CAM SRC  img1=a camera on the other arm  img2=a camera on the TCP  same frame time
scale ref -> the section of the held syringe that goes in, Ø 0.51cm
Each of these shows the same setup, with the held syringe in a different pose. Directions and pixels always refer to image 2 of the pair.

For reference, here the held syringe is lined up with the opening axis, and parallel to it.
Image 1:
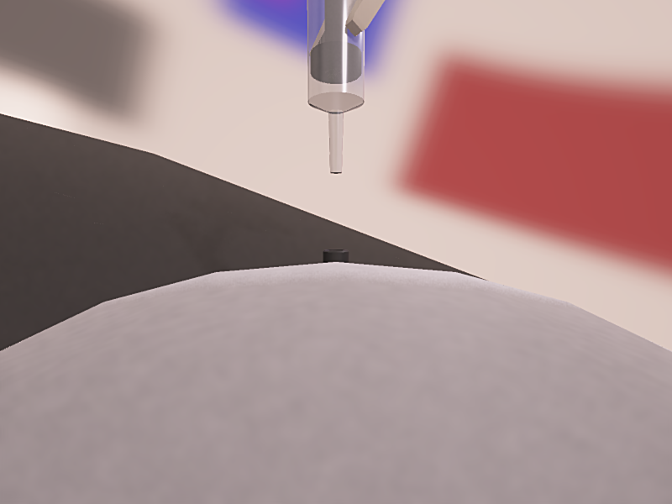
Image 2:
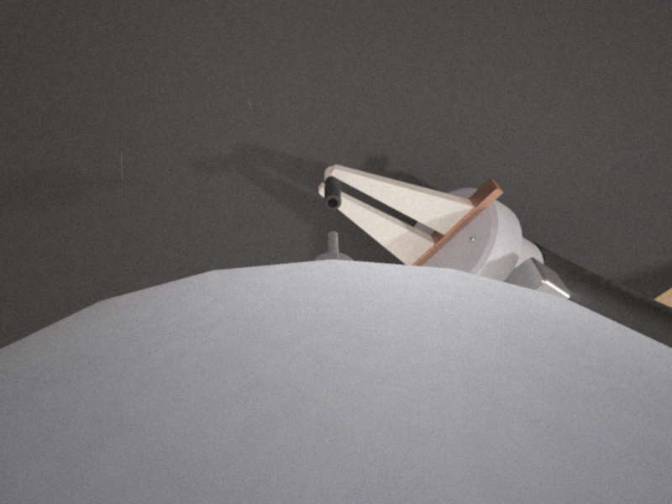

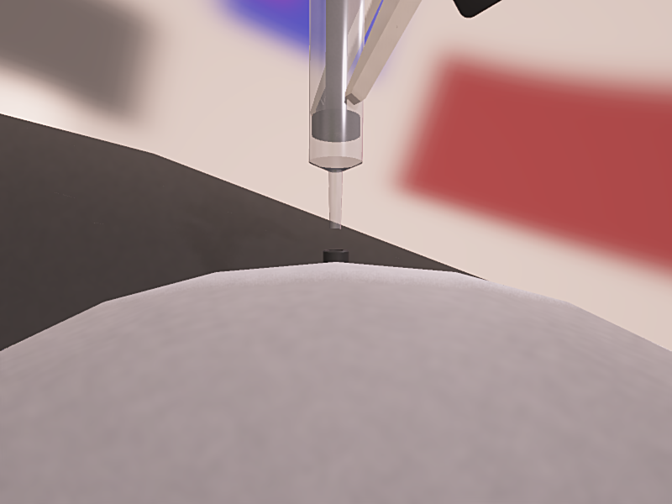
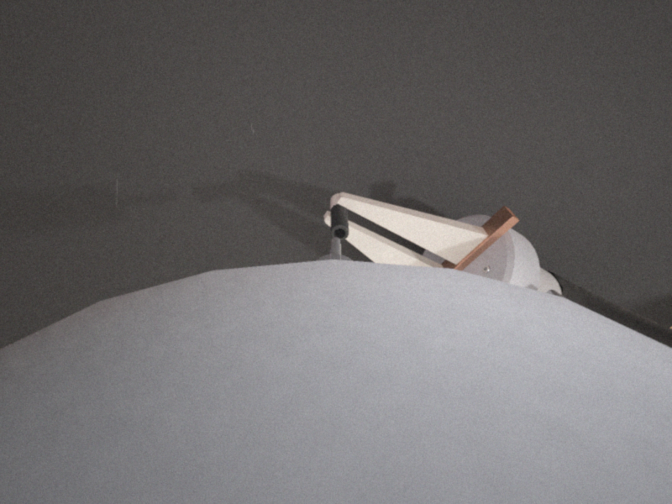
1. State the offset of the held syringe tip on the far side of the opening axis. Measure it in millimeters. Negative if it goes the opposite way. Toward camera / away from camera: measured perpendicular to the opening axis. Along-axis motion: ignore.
-1.0
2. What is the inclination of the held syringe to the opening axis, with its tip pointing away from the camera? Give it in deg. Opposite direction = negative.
1.8
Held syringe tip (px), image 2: [335, 240]
